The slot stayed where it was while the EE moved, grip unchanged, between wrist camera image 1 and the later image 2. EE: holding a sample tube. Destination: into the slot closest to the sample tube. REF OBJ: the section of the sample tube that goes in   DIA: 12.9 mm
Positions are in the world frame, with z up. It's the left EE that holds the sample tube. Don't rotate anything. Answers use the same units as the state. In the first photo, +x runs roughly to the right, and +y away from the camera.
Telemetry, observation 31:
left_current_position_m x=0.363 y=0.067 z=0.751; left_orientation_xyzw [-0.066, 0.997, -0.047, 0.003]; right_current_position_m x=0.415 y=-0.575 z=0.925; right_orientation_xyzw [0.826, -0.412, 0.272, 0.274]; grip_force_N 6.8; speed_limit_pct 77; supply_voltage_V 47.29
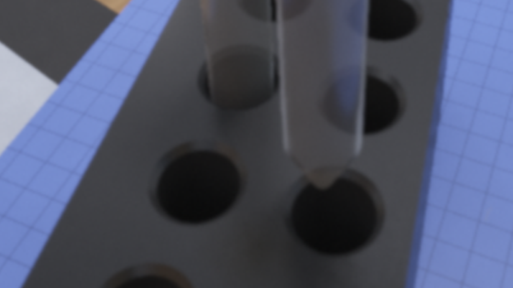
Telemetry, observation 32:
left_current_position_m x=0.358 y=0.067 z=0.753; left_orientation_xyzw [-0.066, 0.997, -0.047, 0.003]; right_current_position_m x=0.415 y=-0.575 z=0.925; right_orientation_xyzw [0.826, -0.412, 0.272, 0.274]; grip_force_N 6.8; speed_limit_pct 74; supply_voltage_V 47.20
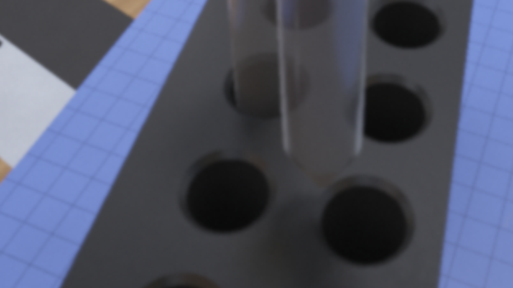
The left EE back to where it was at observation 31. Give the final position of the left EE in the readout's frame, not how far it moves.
x=0.363 y=0.067 z=0.751
